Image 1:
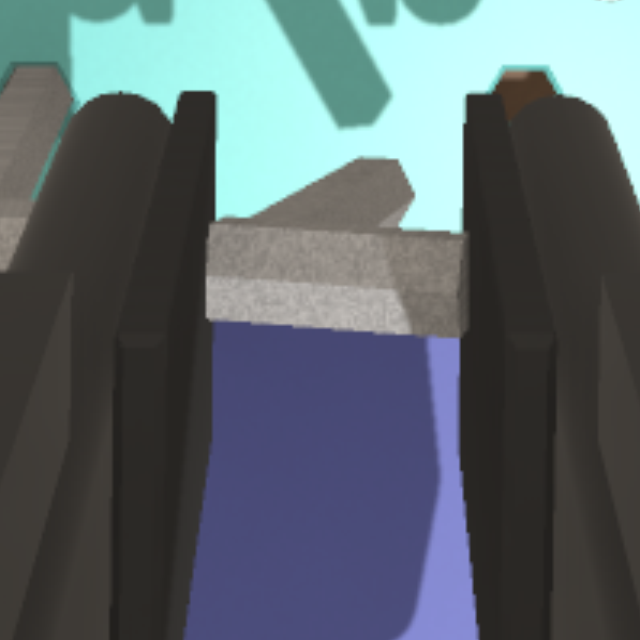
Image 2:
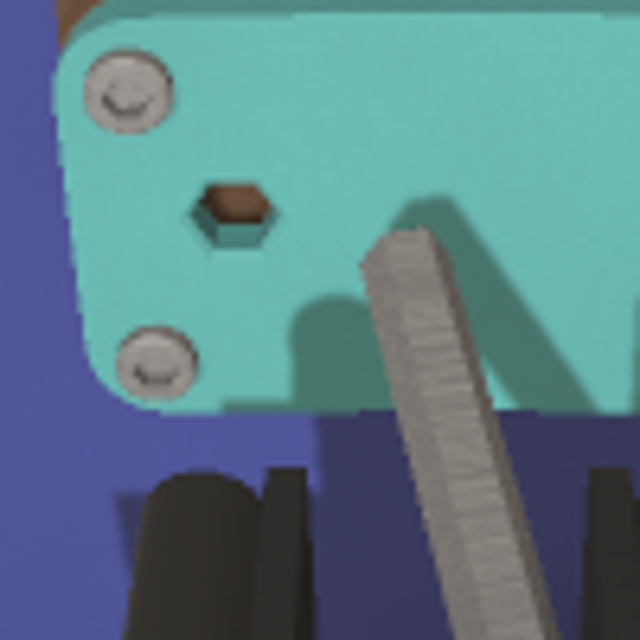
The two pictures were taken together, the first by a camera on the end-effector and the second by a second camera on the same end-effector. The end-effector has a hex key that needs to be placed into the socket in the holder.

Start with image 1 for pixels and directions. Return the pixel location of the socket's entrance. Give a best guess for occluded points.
(524, 105)
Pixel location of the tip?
(378, 193)
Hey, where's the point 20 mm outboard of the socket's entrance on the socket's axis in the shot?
(549, 200)
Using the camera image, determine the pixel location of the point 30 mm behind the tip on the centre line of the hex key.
(287, 254)
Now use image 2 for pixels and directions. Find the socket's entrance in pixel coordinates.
(233, 220)
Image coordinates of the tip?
(402, 253)
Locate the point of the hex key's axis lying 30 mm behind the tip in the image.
(502, 617)
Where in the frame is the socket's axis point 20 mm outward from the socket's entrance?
(210, 386)
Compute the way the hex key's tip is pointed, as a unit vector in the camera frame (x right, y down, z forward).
[-0.21, -0.85, 0.47]
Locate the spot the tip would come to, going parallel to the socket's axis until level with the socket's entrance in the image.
(404, 177)
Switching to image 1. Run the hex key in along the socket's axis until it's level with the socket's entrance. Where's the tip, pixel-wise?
(376, 147)
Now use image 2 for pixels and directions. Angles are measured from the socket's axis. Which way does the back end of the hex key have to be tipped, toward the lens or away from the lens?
Toward the lens
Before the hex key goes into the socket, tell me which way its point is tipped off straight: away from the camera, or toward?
Toward
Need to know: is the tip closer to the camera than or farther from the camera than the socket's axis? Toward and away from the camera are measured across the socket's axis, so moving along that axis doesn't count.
Closer
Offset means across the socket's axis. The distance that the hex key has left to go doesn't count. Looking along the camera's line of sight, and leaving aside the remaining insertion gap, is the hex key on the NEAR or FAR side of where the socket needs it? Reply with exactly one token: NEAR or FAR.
NEAR
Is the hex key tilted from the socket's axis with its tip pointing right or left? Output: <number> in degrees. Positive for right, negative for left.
-14
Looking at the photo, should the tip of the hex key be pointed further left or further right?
It should be pointed further right.
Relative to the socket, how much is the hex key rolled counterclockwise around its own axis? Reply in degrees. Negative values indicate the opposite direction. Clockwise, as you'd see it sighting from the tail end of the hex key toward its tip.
0
